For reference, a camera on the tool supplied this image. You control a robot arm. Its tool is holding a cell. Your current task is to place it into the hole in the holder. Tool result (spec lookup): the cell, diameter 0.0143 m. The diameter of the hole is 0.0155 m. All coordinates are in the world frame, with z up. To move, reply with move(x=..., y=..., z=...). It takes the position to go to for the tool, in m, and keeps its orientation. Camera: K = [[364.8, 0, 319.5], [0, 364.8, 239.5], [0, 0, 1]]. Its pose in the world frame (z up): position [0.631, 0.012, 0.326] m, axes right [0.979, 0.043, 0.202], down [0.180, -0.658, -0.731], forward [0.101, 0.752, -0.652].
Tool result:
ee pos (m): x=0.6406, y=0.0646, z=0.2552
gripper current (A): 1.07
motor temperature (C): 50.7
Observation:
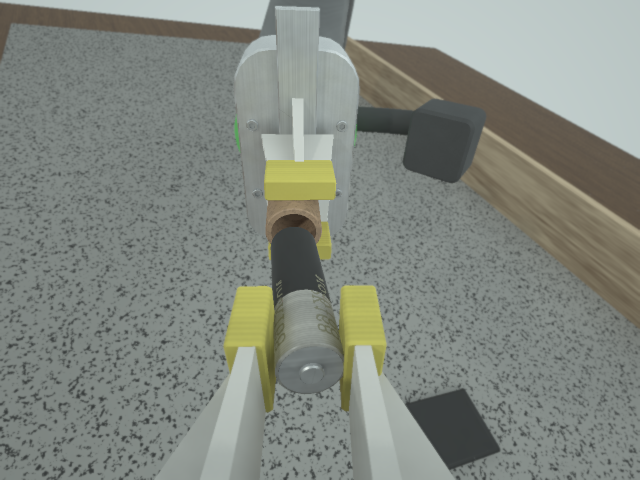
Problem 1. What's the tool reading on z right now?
0.2552
